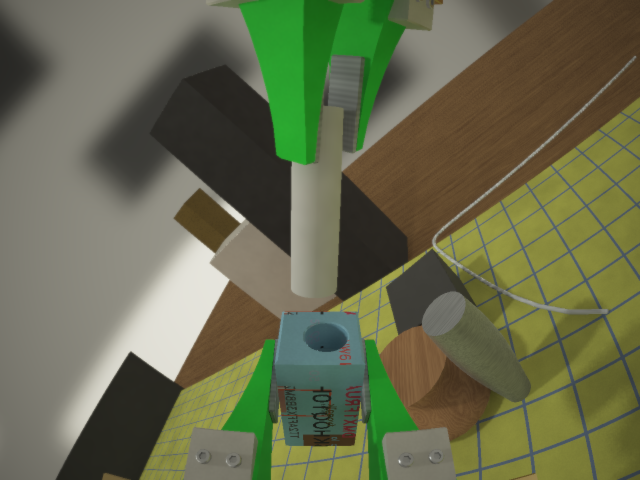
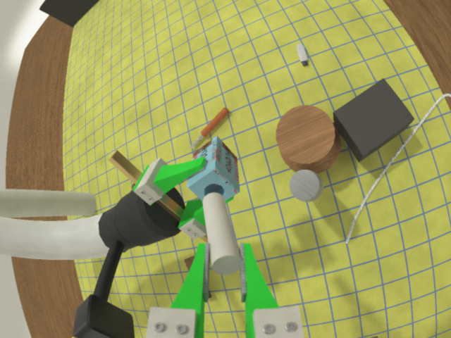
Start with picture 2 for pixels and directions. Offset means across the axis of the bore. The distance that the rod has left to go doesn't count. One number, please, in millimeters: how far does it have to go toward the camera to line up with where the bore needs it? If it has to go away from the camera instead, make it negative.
-5.2 mm
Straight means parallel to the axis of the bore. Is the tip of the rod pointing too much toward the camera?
No
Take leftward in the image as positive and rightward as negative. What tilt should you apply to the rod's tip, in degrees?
-8°
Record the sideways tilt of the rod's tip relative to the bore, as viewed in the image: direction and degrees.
Left, 8°
